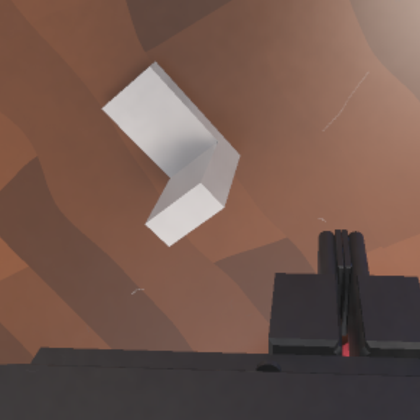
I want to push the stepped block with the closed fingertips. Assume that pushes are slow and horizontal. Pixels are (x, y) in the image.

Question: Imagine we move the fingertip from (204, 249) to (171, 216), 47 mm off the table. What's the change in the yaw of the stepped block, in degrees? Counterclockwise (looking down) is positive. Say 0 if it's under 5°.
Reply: -23
